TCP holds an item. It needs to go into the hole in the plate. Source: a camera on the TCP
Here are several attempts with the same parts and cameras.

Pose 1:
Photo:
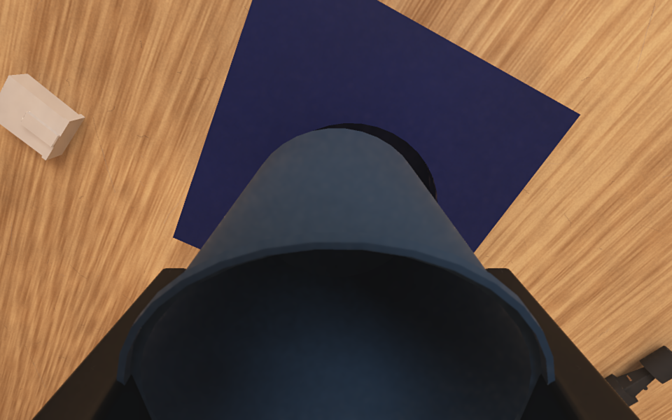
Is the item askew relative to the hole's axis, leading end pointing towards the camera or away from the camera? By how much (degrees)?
towards, 5.4 degrees

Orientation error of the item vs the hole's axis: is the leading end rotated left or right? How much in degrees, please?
left, 4.3 degrees
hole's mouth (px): (349, 209)
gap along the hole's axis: 15 mm

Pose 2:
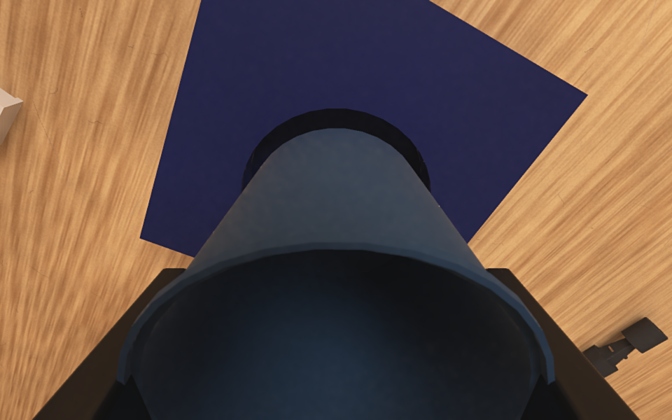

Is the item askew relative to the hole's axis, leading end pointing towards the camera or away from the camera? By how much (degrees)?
0.0 degrees

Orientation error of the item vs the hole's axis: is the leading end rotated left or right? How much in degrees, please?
0.0 degrees
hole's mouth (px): (335, 202)
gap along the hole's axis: 5 mm

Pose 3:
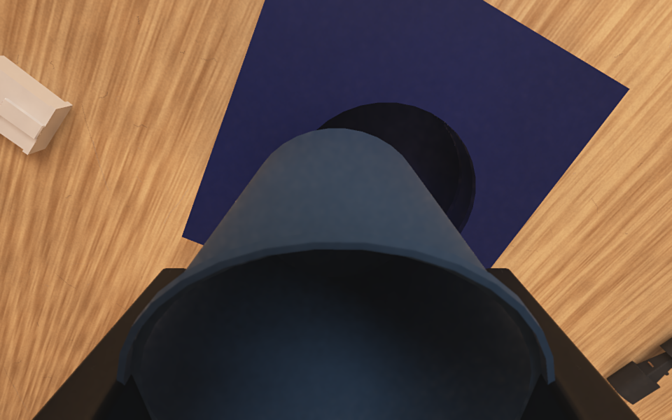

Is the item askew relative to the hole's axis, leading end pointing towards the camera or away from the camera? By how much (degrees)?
towards, 5.7 degrees

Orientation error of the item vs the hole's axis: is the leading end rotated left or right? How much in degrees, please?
right, 1.1 degrees
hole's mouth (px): (381, 198)
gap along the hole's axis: 7 mm

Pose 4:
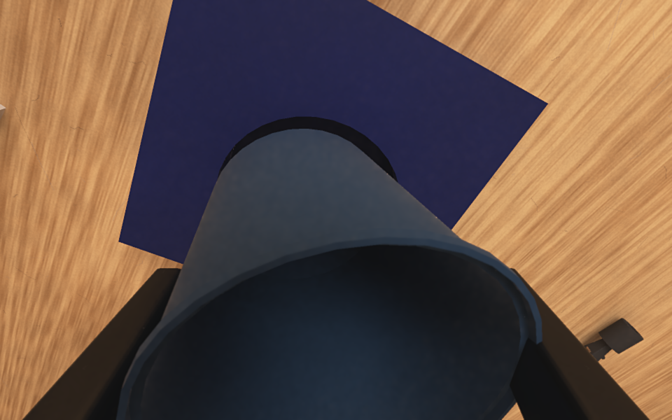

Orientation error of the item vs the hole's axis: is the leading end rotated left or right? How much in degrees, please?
left, 11.8 degrees
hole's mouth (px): (308, 207)
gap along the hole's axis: 8 mm

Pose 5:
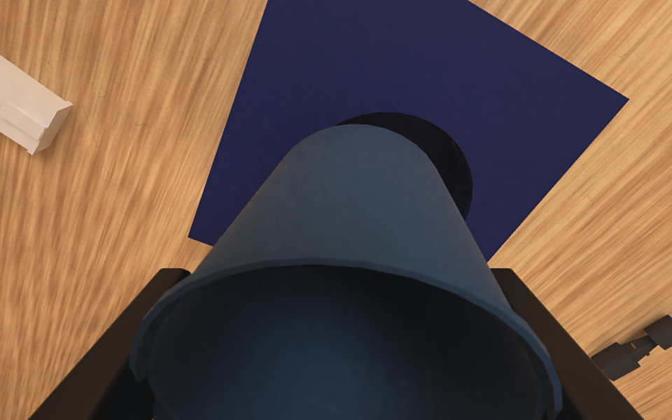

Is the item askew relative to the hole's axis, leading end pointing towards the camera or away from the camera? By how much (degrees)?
towards, 1.6 degrees

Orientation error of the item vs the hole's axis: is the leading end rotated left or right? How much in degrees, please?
right, 5.9 degrees
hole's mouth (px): (380, 203)
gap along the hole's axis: 9 mm
